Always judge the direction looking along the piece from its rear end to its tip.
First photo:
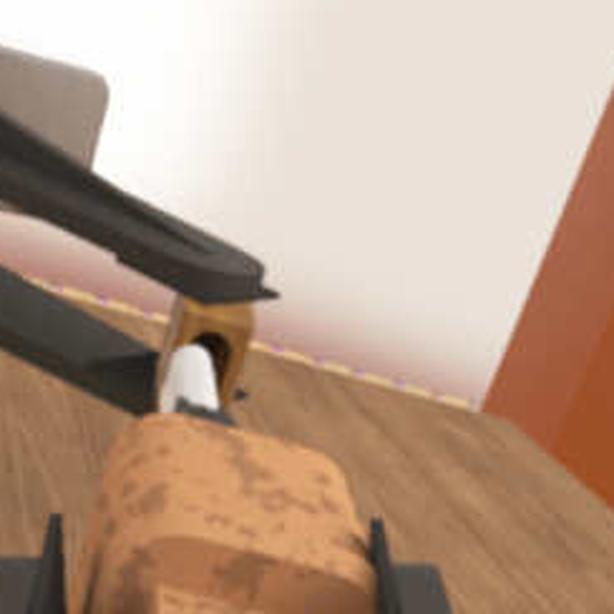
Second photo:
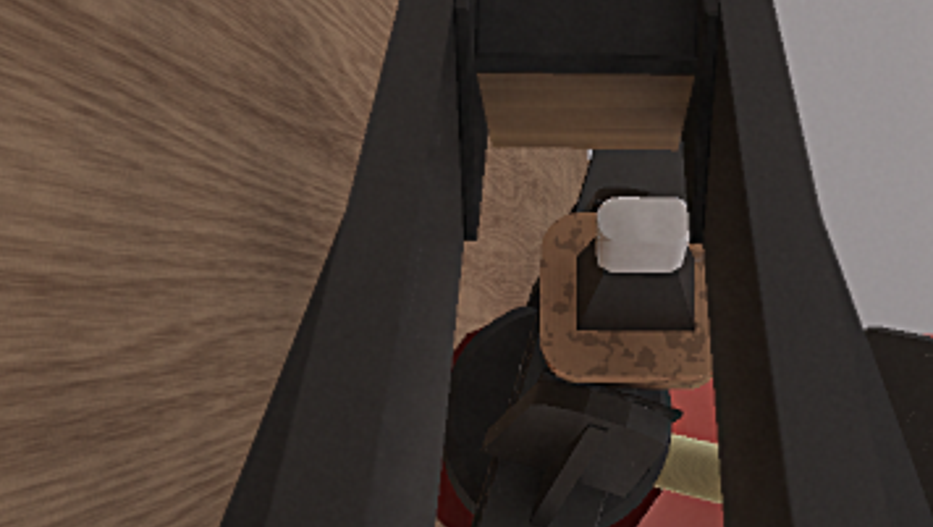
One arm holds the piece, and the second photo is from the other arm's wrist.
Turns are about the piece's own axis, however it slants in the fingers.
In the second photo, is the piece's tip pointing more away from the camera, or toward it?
Toward
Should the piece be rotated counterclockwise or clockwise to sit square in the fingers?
Counterclockwise
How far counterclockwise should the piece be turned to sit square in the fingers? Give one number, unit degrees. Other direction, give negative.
16
